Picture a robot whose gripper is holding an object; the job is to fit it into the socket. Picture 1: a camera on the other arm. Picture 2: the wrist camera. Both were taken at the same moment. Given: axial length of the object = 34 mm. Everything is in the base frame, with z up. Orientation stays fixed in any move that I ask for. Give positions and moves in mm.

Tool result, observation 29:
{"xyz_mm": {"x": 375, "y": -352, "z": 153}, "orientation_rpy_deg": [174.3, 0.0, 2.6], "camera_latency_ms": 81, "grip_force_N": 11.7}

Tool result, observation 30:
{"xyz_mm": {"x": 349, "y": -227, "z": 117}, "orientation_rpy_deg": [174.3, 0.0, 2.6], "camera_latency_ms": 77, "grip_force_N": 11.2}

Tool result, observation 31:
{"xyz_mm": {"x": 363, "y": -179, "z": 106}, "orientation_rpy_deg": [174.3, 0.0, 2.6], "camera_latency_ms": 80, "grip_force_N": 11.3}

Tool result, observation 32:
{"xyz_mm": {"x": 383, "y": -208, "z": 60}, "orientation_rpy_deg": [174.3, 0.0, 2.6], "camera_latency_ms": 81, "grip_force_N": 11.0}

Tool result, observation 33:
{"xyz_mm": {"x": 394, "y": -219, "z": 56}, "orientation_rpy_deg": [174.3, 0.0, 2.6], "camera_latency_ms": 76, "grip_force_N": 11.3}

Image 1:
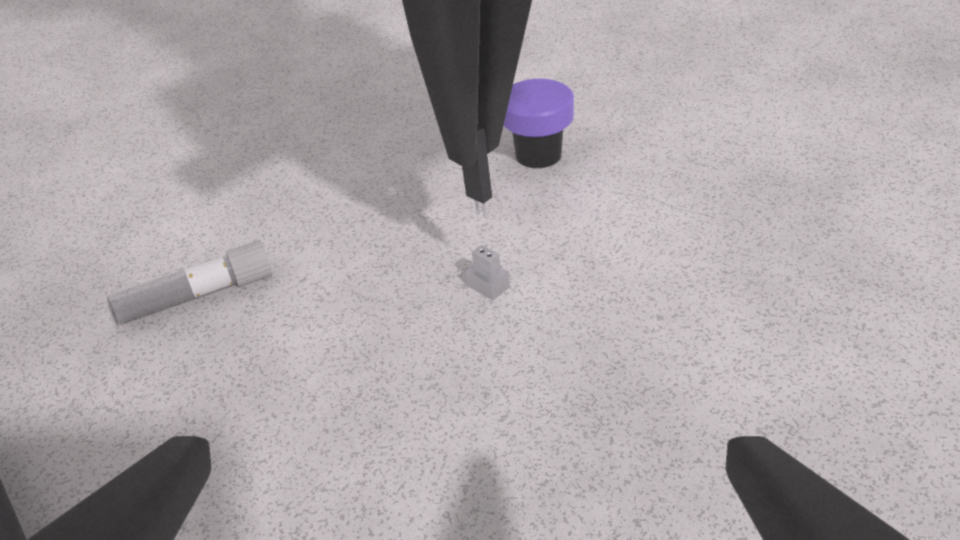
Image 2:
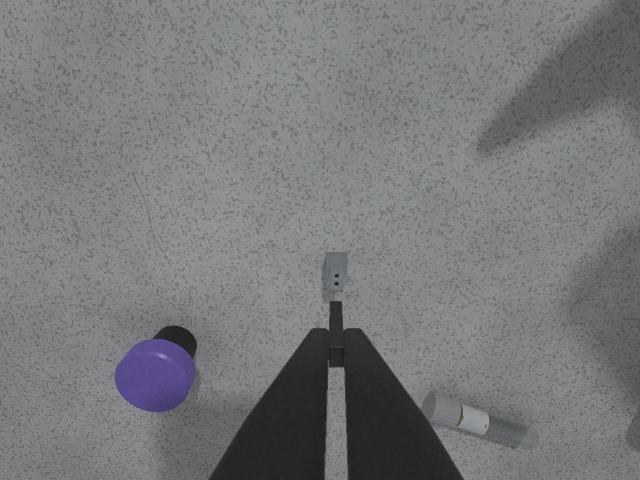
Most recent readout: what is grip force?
11.3 N
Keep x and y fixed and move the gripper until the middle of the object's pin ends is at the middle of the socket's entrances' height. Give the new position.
{"x": 394, "y": -219, "z": 40}
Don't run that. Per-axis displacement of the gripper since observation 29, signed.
{"x": 19, "y": 133, "z": -97}
